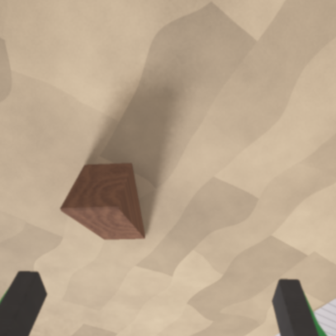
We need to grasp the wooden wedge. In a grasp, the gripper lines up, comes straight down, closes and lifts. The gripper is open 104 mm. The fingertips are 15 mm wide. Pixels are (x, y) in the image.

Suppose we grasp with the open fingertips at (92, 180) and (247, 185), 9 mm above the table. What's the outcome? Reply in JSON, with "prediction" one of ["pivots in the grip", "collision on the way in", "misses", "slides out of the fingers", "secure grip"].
{"prediction": "collision on the way in"}
